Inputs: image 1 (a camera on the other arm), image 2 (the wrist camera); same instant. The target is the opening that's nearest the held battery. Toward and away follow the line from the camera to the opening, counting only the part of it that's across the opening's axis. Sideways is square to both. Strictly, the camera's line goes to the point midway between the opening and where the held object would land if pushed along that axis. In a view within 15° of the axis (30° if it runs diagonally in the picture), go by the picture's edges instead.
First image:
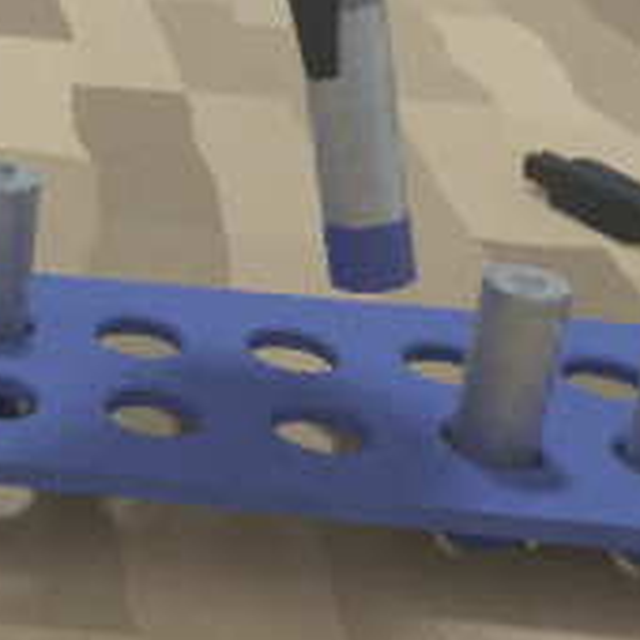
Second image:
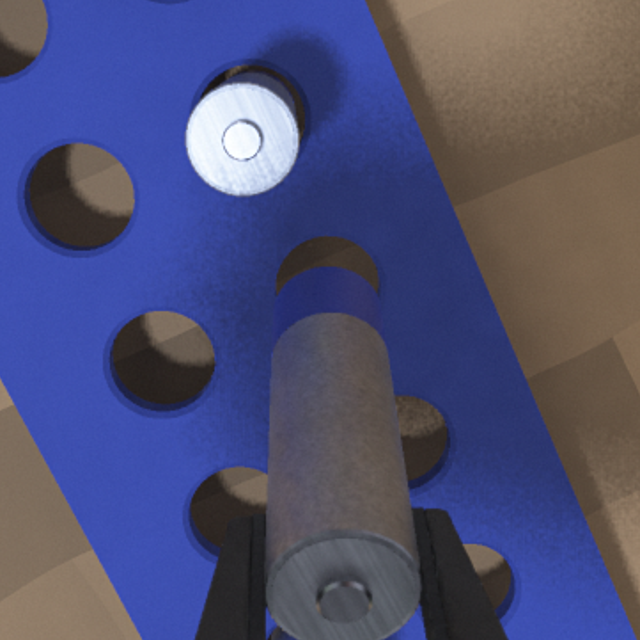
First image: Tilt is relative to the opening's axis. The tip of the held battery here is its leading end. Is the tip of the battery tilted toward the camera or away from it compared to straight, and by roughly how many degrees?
Toward the camera, 3°
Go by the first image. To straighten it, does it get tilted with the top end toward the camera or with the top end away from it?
Top toward
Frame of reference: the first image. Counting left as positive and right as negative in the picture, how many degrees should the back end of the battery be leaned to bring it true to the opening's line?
-15°
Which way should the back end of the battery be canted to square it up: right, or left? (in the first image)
It should be canted right.
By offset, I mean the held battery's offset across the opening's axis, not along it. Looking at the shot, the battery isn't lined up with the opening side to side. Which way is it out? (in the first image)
Right
